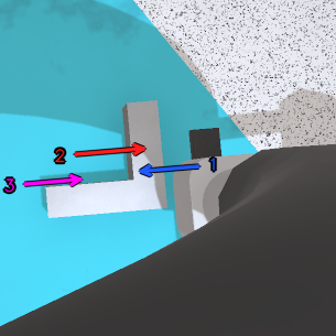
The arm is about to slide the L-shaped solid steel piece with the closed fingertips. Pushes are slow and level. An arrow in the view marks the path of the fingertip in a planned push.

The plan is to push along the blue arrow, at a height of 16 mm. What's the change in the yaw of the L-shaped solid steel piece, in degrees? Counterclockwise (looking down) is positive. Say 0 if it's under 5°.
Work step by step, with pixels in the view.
The push goes from (198, 166) to (141, 171).
In the view, it goes mostly left.
The center of mass is at (119, 174).
The push's line passes through the center of mass.
Pushing left, through the center of mass, slides it with almost no turn.
Answer: 0
